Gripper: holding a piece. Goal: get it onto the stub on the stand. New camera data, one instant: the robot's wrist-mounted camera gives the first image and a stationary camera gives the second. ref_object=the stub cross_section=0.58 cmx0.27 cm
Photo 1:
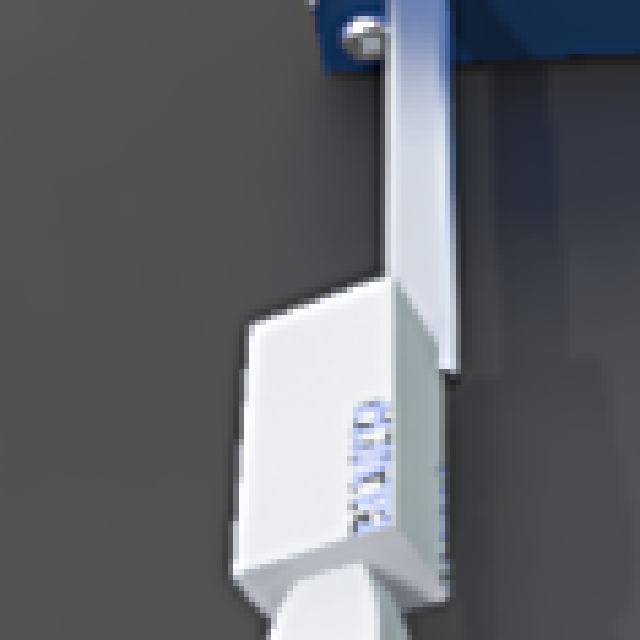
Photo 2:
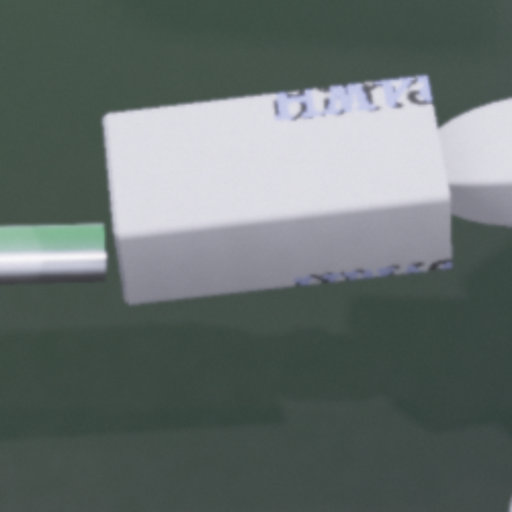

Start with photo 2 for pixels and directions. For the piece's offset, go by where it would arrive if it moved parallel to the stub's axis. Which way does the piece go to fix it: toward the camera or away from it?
Away from the camera, 8 mm.

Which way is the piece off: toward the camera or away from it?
Toward the camera, 8 mm.

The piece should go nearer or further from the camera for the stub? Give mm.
Further, 8 mm.

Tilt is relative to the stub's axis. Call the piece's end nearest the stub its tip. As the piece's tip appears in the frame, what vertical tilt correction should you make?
Tip tilted up

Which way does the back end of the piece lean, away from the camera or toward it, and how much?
Toward the camera, 2.6 degrees.

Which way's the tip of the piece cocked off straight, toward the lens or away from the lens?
Away

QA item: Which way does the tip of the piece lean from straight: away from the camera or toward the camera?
The tip leans 2.6° away from the camera.

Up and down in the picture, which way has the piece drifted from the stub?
Up

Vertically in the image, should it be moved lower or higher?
Lower
